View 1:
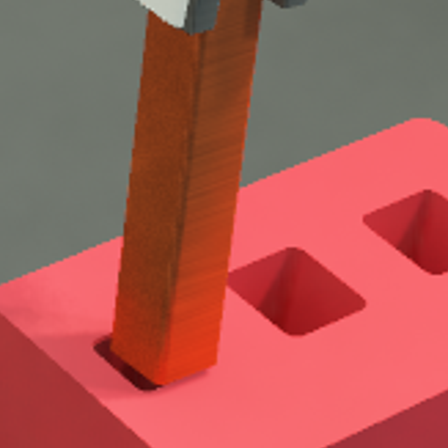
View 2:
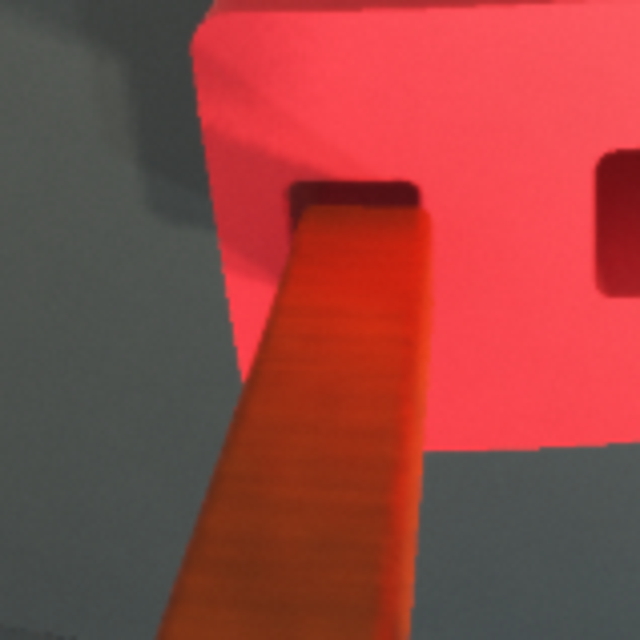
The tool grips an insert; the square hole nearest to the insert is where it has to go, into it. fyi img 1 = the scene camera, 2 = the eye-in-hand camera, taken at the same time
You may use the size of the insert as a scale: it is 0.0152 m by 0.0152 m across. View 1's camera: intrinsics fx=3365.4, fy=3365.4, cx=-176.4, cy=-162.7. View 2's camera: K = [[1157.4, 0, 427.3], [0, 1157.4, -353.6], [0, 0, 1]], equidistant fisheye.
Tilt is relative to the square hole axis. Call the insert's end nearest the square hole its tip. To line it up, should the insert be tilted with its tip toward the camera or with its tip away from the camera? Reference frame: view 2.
Tilt it 7° with its tip toward the camera.
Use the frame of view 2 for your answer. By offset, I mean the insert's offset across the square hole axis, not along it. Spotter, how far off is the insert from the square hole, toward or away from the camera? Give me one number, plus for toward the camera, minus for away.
-2.4 mm
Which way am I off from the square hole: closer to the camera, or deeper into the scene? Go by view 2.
Deeper into the scene.
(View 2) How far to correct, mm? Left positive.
1.8 mm
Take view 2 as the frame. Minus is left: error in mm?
1.8 mm
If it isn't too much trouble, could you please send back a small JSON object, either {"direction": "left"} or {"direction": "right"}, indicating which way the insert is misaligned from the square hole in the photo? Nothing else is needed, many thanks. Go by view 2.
{"direction": "right"}
